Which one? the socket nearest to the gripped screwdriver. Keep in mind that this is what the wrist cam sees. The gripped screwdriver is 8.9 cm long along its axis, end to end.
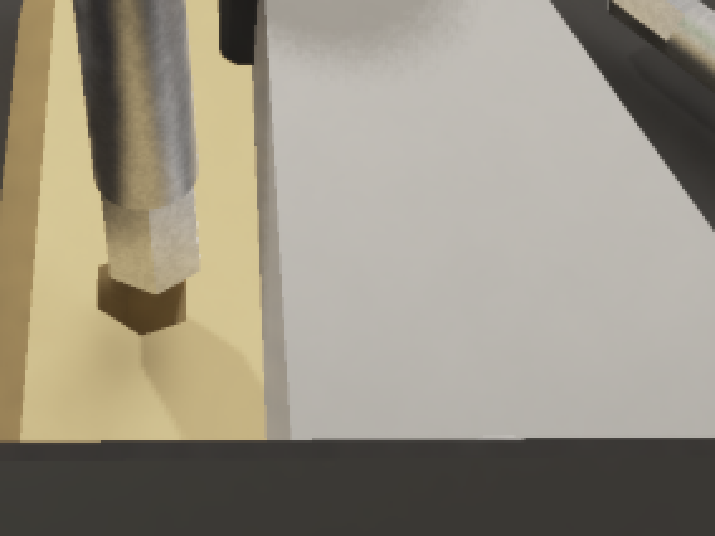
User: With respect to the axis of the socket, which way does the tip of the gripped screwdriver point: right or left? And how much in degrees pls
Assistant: 15 deg right
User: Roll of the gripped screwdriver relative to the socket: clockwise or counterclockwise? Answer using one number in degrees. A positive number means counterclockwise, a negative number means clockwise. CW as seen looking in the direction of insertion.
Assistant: 3
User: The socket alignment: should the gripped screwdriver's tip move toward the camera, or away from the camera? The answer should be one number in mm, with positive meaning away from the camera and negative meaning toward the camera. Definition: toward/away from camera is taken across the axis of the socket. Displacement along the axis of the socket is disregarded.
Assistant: 1.1
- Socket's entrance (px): (141, 293)
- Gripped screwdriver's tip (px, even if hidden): (155, 258)
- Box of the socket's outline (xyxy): [96, 254, 186, 333]
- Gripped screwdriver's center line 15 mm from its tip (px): (141, 123)
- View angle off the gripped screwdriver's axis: 42 deg
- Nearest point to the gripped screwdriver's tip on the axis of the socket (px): (155, 247)
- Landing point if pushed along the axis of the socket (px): (141, 304)
